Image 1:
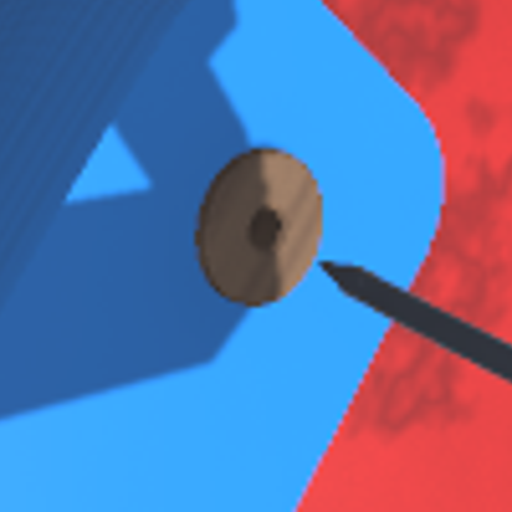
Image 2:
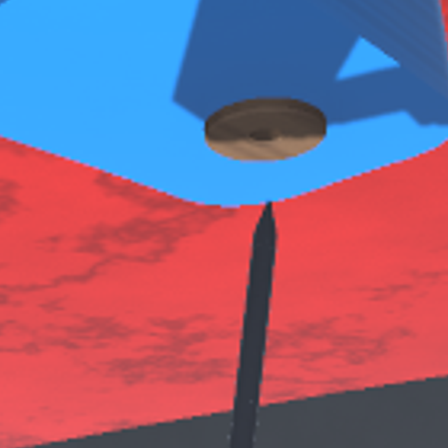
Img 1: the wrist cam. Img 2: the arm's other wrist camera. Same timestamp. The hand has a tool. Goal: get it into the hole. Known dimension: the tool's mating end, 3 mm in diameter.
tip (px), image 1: [320, 262]
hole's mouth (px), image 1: [268, 229]
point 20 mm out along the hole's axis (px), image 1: [413, 273]
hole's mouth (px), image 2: [266, 138]
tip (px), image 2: [269, 201]
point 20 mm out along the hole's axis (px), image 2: [278, 284]
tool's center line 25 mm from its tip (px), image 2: [247, 397]
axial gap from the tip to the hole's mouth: 1.0 cm
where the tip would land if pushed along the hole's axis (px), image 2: [263, 130]
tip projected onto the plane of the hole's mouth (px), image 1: [252, 241]

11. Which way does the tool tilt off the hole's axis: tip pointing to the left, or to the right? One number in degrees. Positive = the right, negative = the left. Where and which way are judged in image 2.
+10

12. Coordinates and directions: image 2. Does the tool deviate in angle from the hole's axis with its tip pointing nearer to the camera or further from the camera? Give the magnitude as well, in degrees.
further, 1 degree

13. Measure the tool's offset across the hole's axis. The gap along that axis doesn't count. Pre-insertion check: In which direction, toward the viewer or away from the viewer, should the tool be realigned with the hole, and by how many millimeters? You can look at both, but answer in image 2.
Away from the viewer, 2 mm

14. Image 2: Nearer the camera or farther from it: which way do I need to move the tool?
Farther from it.

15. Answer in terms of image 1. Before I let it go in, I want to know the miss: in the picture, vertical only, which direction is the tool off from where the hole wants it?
Down

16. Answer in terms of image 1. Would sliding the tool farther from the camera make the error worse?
No

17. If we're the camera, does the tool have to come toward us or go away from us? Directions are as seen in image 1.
away from us
